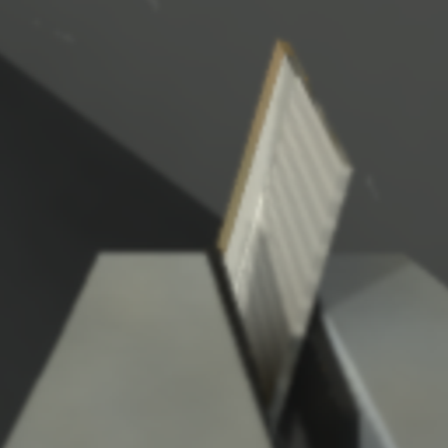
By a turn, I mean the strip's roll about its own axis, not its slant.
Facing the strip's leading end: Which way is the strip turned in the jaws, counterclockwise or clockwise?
Counterclockwise
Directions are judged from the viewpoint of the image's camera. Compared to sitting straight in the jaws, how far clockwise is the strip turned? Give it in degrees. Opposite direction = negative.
16
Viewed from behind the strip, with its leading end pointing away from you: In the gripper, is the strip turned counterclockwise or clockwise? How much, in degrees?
Clockwise, 16°
